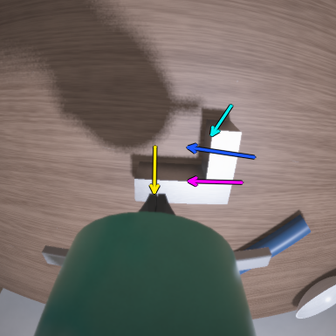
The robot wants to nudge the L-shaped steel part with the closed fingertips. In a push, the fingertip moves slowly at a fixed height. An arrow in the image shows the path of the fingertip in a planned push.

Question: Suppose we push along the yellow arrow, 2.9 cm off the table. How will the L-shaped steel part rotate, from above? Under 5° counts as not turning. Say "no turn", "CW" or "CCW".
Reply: CCW
